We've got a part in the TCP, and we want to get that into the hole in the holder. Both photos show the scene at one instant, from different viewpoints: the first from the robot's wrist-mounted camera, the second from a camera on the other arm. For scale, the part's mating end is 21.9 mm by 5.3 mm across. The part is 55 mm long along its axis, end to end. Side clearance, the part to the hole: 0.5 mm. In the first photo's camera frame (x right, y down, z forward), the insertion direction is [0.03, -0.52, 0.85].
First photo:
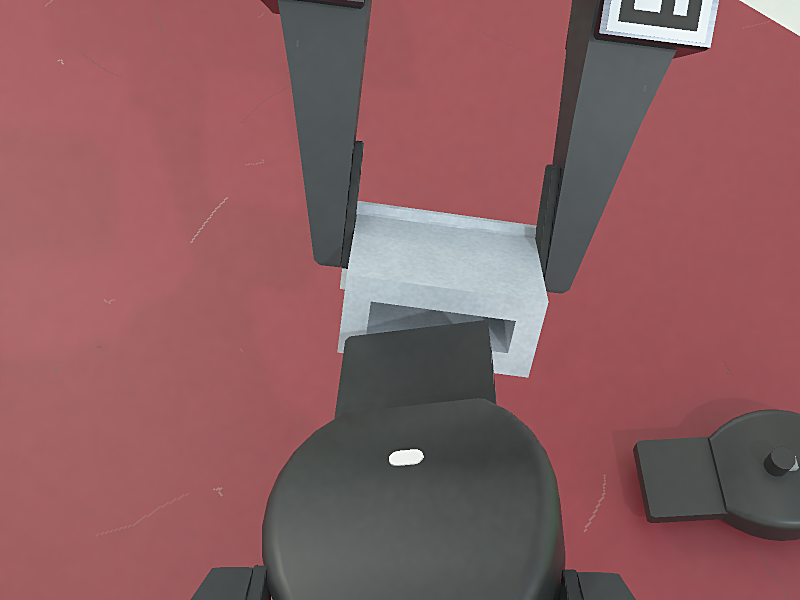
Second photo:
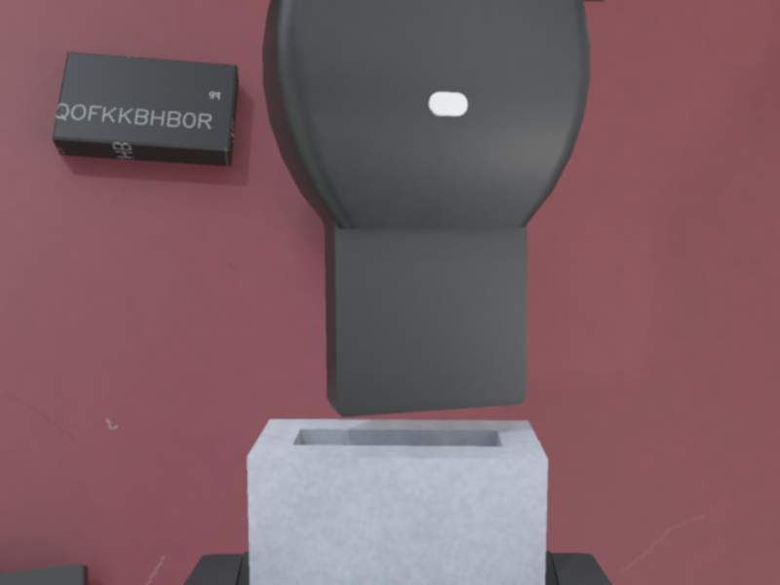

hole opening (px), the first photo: (440, 327)
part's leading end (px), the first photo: (418, 341)
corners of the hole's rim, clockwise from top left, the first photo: (370, 301), (516, 320), (508, 353), (366, 334)
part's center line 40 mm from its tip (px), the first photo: (414, 547)
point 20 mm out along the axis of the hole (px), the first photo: (441, 408)
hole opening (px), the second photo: (397, 437)
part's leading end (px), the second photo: (427, 405)
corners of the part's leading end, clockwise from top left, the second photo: (331, 407), (503, 395), (521, 404), (342, 417)
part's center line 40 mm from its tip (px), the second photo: (425, 42)
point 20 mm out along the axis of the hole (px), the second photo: (398, 259)
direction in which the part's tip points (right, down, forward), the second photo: [0.01, 1.00, 0.08]
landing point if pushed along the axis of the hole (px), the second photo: (427, 435)
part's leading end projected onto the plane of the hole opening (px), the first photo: (419, 329)

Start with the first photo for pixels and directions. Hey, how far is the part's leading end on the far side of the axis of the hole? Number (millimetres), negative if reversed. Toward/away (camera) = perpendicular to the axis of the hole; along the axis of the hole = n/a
0.3

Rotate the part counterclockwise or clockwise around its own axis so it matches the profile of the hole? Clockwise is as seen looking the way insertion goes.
clockwise

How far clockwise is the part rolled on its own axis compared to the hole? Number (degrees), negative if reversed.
-17

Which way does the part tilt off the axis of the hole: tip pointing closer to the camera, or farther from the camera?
closer
